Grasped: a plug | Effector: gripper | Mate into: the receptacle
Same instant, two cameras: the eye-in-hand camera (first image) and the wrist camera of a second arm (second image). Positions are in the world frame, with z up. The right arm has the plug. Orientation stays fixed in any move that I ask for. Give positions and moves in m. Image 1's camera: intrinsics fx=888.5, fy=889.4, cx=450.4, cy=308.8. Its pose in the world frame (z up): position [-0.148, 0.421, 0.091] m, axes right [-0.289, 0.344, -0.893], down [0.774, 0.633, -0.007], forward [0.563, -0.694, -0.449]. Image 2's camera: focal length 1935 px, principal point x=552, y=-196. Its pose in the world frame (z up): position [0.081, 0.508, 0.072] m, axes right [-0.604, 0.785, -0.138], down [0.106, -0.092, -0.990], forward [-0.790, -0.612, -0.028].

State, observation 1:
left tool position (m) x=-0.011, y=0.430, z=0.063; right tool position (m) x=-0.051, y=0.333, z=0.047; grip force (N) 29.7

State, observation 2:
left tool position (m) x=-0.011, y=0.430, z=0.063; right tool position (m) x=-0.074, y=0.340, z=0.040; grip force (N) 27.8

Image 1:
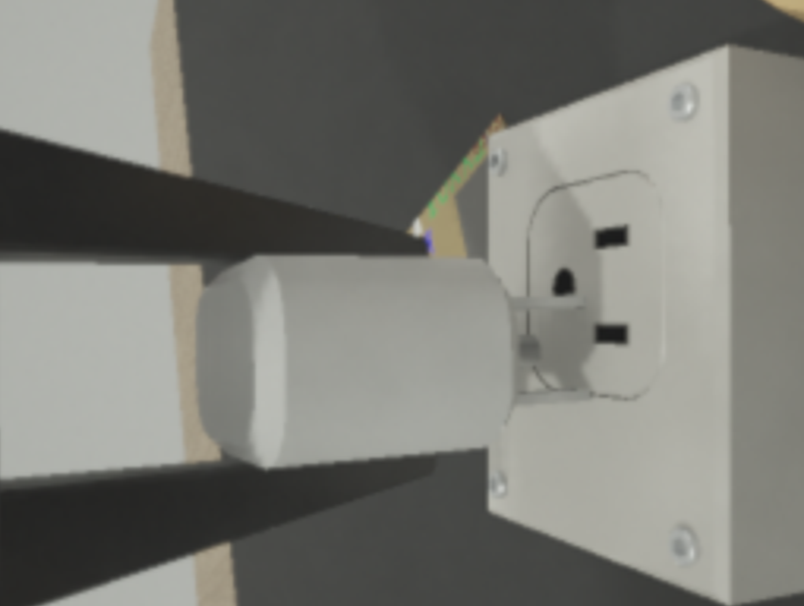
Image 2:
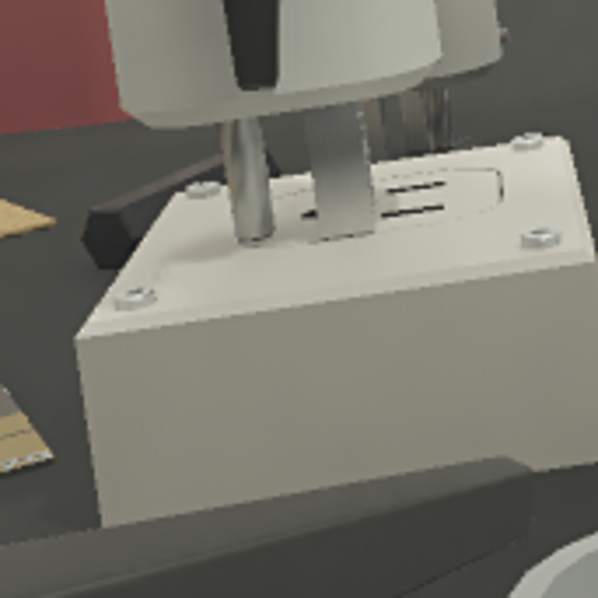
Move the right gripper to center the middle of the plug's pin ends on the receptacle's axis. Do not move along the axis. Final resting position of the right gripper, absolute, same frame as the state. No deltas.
x=-0.085, y=0.340, z=0.040
